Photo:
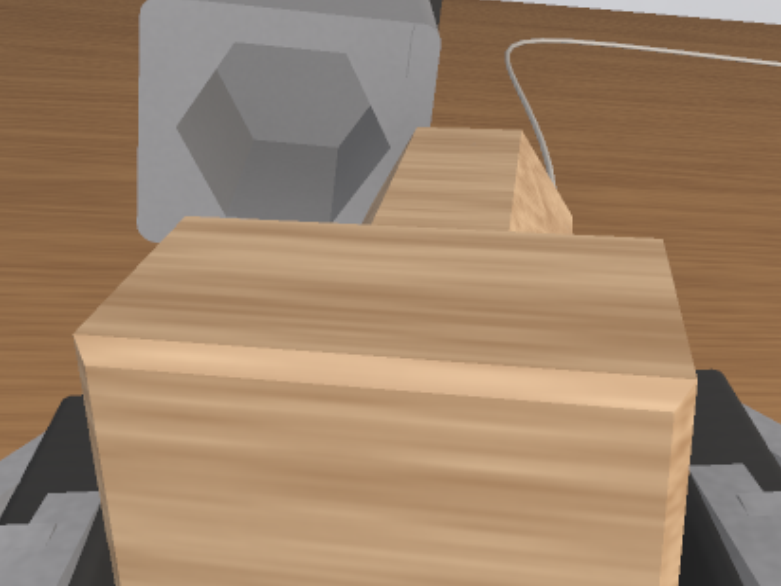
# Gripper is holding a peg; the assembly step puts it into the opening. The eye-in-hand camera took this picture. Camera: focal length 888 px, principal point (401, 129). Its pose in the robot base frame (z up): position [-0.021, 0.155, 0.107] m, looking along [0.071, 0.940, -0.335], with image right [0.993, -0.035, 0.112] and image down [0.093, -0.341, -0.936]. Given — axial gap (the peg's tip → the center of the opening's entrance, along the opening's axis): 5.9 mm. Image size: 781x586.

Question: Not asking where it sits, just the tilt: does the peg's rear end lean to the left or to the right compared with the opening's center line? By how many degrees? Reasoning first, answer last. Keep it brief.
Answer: Leading end at (469, 208)
30 mm back along its center line: (429, 380)
If it were straight, that would be at (513, 389)
The difference has a component of 83.0 px to the left
At about 14.2 px/mm, that's 83.0 / 14.2 = 5.8 mm
Its rear end leans asin(5.8 / 30) = 11° that way, so its leading end points to the right
Answer: Left, 11 degrees
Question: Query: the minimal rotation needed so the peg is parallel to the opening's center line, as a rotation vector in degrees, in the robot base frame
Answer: [0, 0, 11]
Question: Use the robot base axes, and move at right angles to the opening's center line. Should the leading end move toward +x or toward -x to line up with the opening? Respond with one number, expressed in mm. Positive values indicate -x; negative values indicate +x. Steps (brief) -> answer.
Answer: Move to the right ≈ -19.2 mm, along [0.99, -0.01, 0.11]
Move further from the camera ≈ -5.6 mm, along [0.11, 0.00, -0.99]
x: -19.2 × 0.99 + -5.6 × 0.11 = -19.6 mm
Answer: 19.6
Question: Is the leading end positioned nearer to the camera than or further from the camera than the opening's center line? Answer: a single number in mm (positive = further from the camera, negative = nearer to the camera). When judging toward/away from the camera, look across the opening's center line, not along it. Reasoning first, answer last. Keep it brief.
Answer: Leading end at (469, 208), opening at (284, 137)
Gap along the axis ≈ 5.9 mm
Pushed straight in, it lands at (464, 185)
Its miss has a component of 48.7 px further from the camera
Scale that way ≈ 8.7 px/mm
Offset = 48.7 / 8.7 = 5.6 mm
Answer: 5.6
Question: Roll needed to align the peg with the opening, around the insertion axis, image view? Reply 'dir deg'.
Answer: cw 8
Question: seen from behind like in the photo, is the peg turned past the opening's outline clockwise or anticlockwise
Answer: anticlockwise
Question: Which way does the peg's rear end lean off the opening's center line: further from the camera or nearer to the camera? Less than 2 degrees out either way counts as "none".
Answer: none
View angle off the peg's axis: 24 degrees
